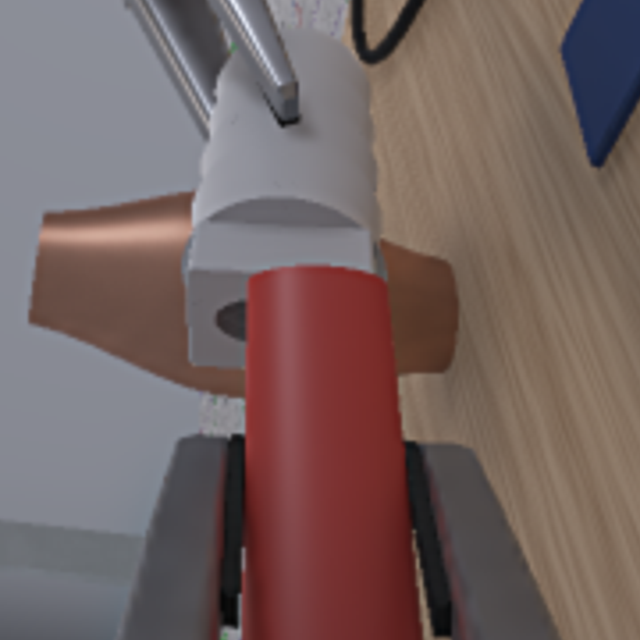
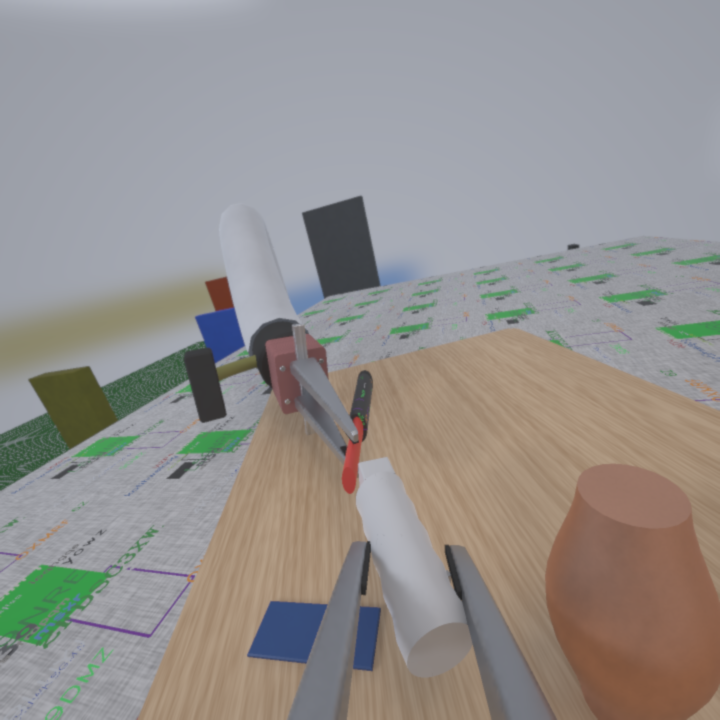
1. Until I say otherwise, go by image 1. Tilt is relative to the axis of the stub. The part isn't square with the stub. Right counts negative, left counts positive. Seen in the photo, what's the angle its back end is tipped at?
-2°
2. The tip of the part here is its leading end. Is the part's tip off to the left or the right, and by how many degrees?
The left, 2°
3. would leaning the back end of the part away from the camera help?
no
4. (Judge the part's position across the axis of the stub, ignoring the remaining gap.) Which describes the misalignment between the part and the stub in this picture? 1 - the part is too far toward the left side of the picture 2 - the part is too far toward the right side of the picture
1
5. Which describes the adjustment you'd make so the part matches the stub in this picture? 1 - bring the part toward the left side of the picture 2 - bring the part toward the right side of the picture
2
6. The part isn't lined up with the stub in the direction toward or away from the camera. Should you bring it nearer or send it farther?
Nearer
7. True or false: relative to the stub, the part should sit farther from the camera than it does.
False
